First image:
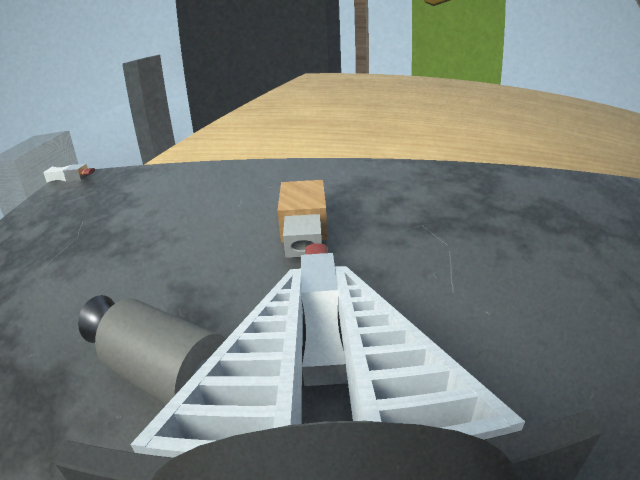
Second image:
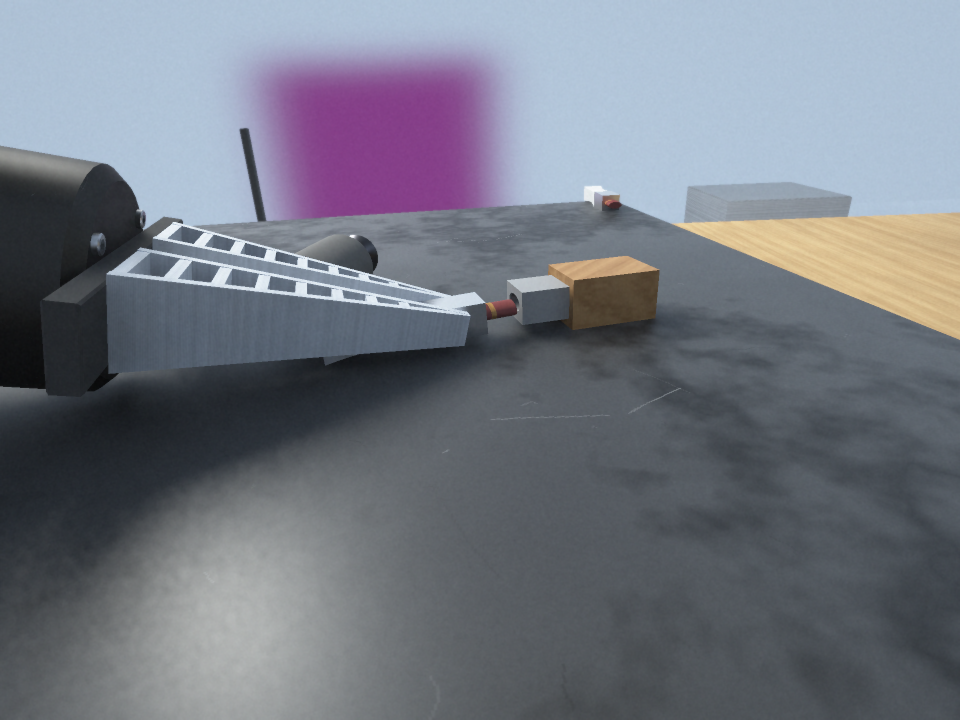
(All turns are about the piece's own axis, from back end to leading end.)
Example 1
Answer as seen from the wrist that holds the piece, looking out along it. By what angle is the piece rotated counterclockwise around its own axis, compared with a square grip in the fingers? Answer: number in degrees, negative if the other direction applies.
0
